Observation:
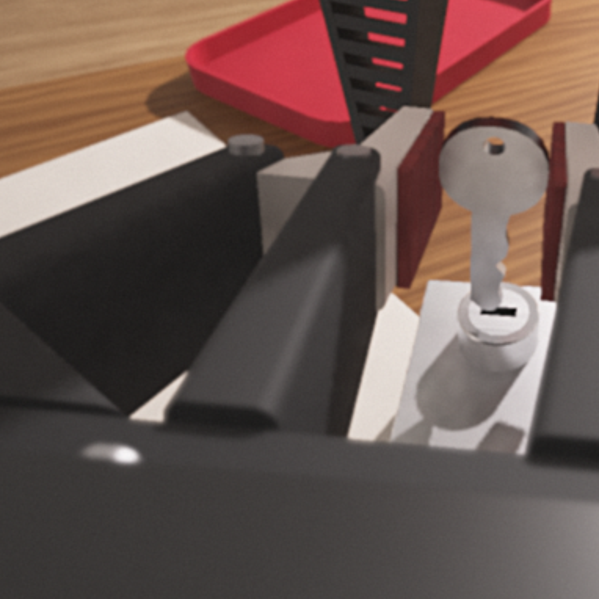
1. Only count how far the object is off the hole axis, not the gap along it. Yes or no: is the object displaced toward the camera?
Yes
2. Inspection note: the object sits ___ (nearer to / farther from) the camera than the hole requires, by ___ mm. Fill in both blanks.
Nearer to, 1.6 mm
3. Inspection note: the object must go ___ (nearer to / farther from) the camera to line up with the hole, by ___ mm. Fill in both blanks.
Farther from, 1.6 mm
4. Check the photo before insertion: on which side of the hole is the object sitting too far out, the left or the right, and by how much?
The left, 2.4 mm
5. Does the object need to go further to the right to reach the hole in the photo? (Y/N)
Y
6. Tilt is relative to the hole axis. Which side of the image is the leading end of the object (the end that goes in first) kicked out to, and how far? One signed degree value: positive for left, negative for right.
2°
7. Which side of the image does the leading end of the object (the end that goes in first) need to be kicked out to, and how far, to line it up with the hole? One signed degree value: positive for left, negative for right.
-2°
